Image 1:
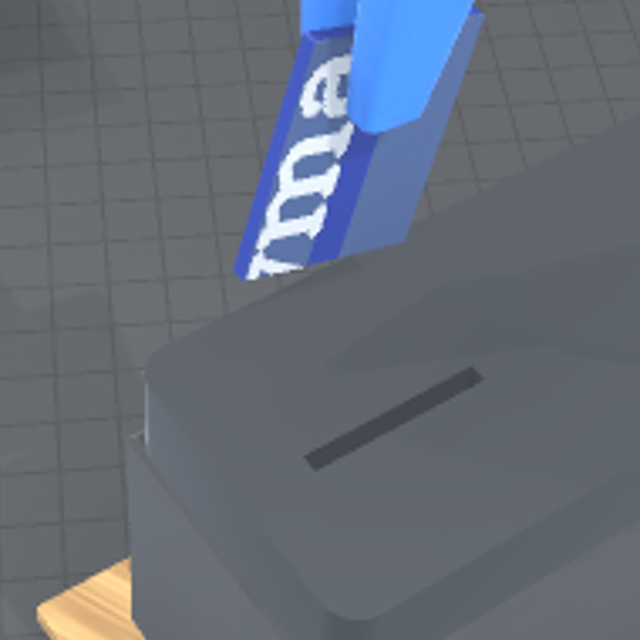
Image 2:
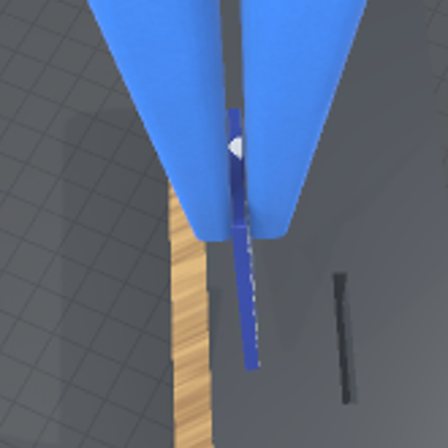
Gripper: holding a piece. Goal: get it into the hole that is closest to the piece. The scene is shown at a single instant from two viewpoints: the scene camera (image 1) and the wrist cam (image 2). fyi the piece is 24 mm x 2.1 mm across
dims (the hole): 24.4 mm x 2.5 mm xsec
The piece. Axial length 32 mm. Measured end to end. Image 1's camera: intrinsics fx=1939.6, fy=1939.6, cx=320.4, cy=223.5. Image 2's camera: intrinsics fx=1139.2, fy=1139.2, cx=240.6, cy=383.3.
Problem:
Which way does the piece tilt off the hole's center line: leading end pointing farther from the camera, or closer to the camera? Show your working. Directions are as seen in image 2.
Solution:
If it were straight, the piece would be seen about 24° from end-on
It's seen about 40° from end-on
Its upper end leans 40 - 24 = 16° farther from the camera, so its leading end points closer to the camera
Answer: Closer

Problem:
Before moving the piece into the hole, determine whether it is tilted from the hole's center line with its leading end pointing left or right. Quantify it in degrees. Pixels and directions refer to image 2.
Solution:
Right, 4 degrees

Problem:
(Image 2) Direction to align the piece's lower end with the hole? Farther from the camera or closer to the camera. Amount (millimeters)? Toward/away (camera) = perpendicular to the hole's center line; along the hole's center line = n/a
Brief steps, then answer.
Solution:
Image 2: leading end at [249, 311], hole at [344, 336]
Image 1: leading end at [320, 256], hole at [395, 417]
Let g be the gap along the axis, d the offset away from image 2's camera, and s the offset to the right in image 2
s ≈ -16.1 mm
In image 2 it looks 1.6 mm out along the axis: 0.39 g + 0.92 d + 0.1 s = 1.6
In image 1 it looks 17.1 mm out along the axis: 0.62 g + 0.46 d - 0.64 s = 17.1
Solving: g = 12.2 mm, d = -1.7 mm
Answer: Farther, 1.7 mm

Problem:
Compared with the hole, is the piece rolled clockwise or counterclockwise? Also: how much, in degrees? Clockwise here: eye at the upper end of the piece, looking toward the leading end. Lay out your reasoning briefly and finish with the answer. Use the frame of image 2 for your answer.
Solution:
Across its leading end, its midline runs from [243, 312] to [256, 311]
Matched to the hole, that would run from [243, 312] to [256, 311]
So it's rolled about 0°
Answer: 0 degrees
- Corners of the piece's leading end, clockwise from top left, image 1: [232, 272], [393, 232], [404, 242], [242, 283]
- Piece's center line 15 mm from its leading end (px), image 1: [355, 151]
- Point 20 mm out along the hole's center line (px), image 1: [410, 303]
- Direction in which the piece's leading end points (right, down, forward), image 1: [-0.25, 0.79, 0.56]
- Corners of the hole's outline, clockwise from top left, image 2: [332, 273], [347, 272], [357, 403], [342, 404]
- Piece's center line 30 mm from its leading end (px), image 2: [237, 175]
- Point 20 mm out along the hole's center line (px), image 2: [353, 287]
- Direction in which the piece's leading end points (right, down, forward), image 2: [0.06, 0.59, 0.81]
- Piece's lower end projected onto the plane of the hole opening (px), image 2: [250, 341]
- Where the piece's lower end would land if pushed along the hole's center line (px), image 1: [315, 326]
